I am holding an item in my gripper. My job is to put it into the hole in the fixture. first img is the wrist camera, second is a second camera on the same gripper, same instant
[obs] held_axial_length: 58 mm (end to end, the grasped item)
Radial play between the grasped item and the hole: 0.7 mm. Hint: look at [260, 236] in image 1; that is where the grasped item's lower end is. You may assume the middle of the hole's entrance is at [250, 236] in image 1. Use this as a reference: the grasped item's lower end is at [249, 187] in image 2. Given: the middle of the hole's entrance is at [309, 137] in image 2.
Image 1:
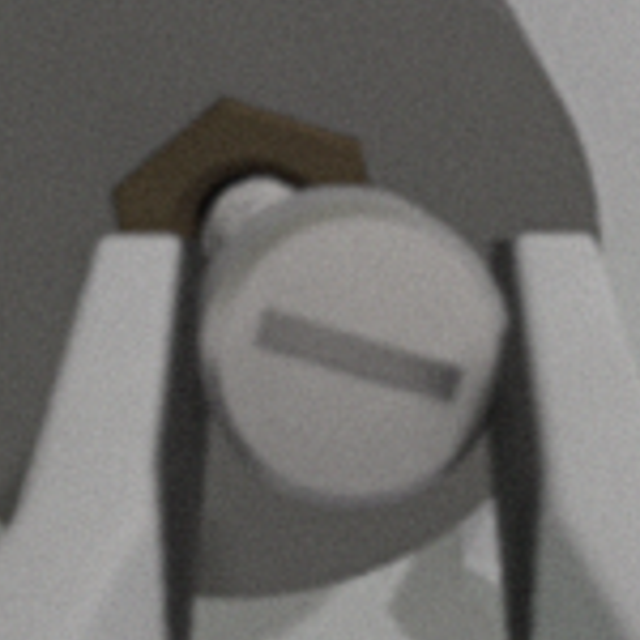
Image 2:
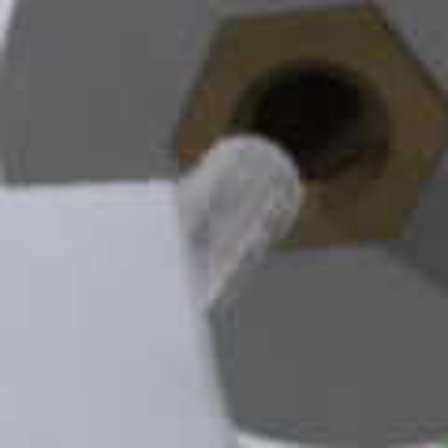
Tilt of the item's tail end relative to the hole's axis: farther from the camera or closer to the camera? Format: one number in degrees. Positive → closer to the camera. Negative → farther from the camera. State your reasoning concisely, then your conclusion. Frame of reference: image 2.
Tip at [249, 187]
10 mm back along its center line: [213, 230]
If it were straight, that would be at [240, 241]
The difference has a component of 5.6 px closer to the camera
At about 10.56 px/mm, that's 5.6 / 10.56 = 0.5 mm
Its tail end leans asin(0.5 / 10) = 3° that way, so its tip points farther from the camera
So: 3
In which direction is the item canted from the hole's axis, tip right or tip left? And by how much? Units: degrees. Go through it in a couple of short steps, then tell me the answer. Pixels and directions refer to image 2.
Tip at [249, 187]
10 mm back along its center line: [213, 230]
If it were straight, that would be at [240, 241]
The difference has a component of 28.2 px left
At about 11.81 px/mm, that's 28.2 / 11.81 = 2.4 mm
Its tail end leans asin(2.4 / 10) = 14° that way, so its tip points right
So: right, 14 deg
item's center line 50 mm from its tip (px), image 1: [341, 335]
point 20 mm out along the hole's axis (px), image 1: [257, 321]
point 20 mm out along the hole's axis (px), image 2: [295, 239]
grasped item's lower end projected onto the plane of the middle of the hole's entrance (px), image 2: [260, 129]
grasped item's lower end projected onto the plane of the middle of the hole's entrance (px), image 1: [256, 189]
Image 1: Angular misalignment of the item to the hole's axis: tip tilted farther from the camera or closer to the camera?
farther
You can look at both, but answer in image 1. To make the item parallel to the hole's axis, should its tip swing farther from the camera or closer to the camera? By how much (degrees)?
closer, 13 deg
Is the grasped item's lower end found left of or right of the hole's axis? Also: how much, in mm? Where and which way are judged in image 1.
right, 0.9 mm
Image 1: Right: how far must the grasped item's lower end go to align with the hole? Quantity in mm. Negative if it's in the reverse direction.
-0.9
